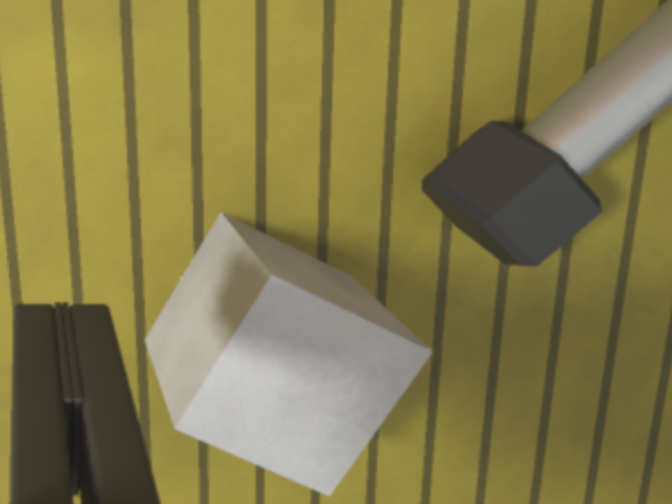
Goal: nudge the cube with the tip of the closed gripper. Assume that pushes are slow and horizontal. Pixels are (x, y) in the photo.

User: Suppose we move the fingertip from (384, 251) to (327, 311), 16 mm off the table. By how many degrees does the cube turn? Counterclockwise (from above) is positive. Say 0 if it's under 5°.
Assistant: -18
